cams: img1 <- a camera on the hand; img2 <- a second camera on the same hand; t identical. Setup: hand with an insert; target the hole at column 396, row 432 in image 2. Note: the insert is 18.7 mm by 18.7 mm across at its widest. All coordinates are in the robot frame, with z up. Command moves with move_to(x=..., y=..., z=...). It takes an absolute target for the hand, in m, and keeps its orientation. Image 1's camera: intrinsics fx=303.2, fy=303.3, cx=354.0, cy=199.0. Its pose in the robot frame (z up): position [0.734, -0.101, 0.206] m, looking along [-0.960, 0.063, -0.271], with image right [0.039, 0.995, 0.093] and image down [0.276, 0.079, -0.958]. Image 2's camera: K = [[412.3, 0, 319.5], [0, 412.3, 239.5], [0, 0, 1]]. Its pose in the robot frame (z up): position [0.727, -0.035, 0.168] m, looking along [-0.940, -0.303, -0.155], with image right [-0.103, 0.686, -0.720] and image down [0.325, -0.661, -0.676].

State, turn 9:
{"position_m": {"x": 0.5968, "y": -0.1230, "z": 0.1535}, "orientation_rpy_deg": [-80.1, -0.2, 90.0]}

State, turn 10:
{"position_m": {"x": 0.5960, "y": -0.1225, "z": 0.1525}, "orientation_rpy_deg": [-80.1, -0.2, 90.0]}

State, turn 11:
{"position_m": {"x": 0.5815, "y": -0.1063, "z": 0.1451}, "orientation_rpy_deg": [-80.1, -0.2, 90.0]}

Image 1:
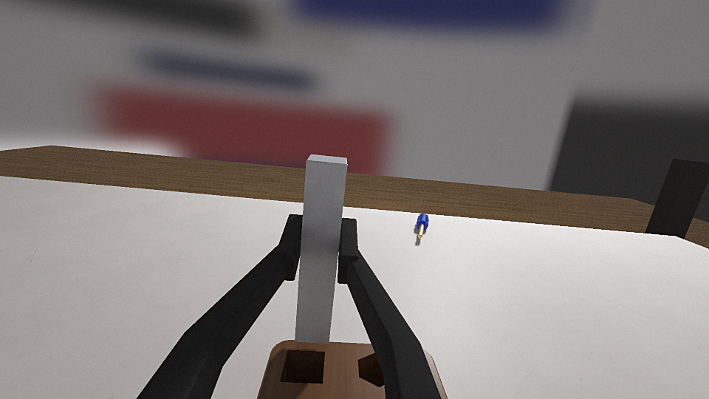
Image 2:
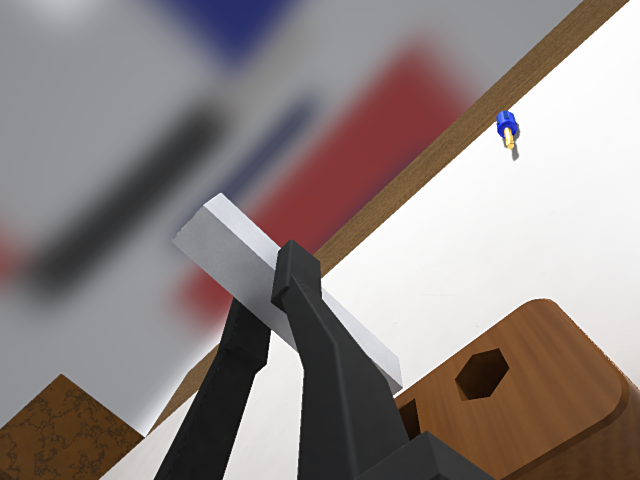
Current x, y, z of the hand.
{"x": 0.5815, "y": -0.1063, "z": 0.1451}

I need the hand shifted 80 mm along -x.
move_to(x=0.5015, y=-0.1063, z=0.1451)
